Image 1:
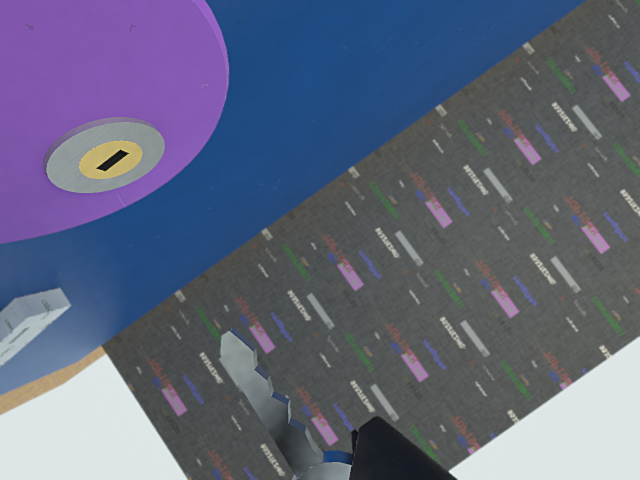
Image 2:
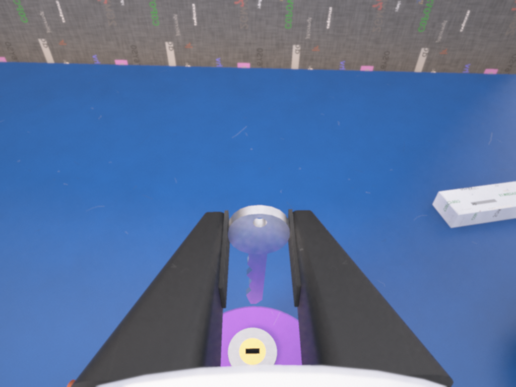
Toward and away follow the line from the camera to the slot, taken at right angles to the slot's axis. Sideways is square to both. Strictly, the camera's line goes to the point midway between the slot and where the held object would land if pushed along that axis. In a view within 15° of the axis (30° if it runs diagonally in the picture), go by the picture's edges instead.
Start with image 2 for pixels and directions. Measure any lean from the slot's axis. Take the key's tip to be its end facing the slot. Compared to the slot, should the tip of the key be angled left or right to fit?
Right.
